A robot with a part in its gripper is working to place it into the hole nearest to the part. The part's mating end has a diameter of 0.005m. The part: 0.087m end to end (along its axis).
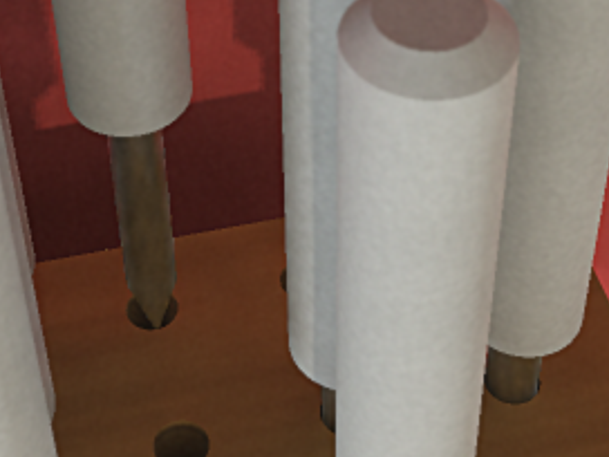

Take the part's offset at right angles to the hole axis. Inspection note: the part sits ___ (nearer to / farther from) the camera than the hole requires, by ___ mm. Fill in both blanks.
Nearer to, 3 mm
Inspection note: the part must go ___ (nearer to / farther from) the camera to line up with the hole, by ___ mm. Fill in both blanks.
Farther from, 3 mm
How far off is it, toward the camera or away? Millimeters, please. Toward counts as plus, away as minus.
+3 mm
